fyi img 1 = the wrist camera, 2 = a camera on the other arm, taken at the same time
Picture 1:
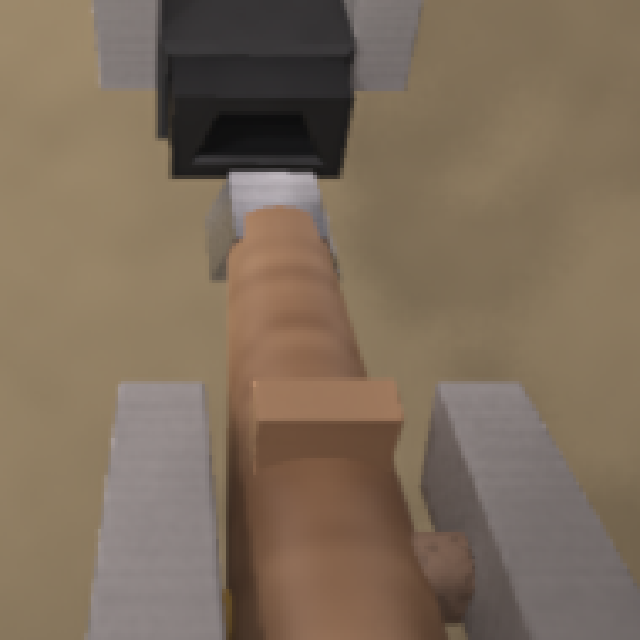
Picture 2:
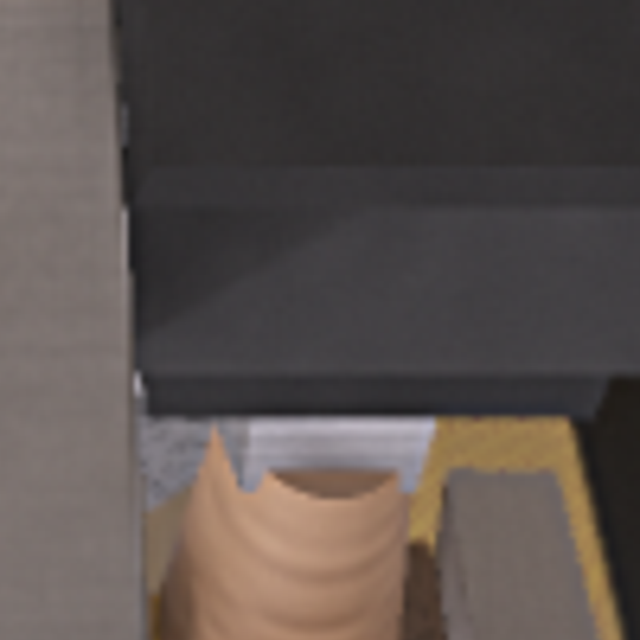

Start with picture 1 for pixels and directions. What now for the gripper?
It's lined up and straight, so slide it straight in.
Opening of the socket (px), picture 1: x=259, y=139
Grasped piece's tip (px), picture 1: x=269, y=193
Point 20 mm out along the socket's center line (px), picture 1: x=279, y=276
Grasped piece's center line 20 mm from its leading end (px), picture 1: x=292, y=351
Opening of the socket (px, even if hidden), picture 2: x=349, y=268
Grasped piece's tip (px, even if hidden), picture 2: x=335, y=346
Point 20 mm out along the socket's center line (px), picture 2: x=313, y=437
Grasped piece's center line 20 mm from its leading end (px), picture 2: x=303, y=499
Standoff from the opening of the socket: 8.6 mm
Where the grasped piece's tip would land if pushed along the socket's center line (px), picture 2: x=352, y=268
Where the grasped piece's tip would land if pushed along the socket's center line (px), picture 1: x=261, y=139
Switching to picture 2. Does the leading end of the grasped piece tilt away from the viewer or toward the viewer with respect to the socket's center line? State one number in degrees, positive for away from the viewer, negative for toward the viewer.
0.0
